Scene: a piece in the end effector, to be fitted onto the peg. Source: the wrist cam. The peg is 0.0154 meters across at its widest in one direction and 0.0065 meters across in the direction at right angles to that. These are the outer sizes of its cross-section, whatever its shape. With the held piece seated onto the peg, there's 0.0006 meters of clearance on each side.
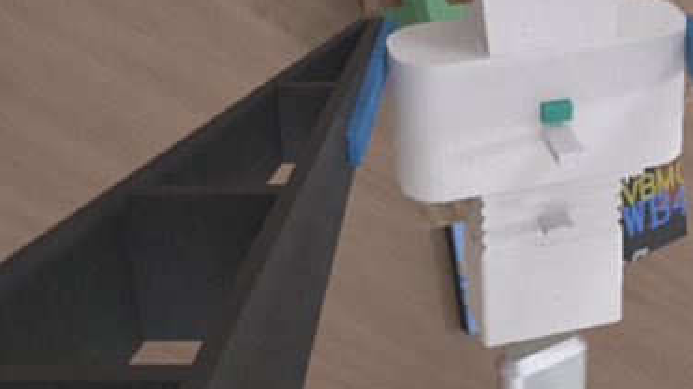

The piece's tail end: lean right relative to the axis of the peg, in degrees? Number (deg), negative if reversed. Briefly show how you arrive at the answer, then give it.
Leading end at [542, 311]
30 mm back along its center line: [539, 128]
If it were straight, that would be at [543, 124]
The difference has a component of 3.4 px left
At about 7.41 px/mm, that's 3.4 / 7.41 = 0.5 mm
Its tail end leans asin(0.5 / 30) = 1° that way, so its leading end points right
Answer: -1

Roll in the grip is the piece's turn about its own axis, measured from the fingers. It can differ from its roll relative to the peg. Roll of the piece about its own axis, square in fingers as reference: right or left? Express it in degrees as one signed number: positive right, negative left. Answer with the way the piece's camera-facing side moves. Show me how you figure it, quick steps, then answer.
Across its leading end, its midline runs from [474, 324] to [608, 298]
Square in the fingers, that would run from [472, 311] to [613, 310]
So it's rolled about 17° right
Answer: 17

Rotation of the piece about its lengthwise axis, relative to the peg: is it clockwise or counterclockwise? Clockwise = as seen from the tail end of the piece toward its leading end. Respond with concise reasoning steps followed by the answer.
Across its leading end, its midline runs from [474, 324] to [608, 298]
Matched to the peg, that would run from [484, 337] to [598, 286]
So it's rolled about 18° clockwise
Answer: clockwise

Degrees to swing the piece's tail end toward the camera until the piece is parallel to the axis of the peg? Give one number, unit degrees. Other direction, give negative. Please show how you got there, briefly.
Leading end at [542, 311]
30 mm back along its center line: [539, 128]
If it were straight, that would be at [543, 124]
The difference has a component of 4.1 px toward the camera
At about 3.27 px/mm, that's 4.1 / 3.27 = 1.3 mm
Its tail end leans asin(1.3 / 30) = 2° that way, so its leading end points away from the camera
Answer: -2

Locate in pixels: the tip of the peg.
[540, 343]

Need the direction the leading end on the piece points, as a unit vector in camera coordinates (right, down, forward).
[0.03, 0.92, 0.40]

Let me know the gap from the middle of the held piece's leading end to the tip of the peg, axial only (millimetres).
5.8 mm

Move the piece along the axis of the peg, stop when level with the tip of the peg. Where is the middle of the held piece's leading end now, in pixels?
[542, 345]
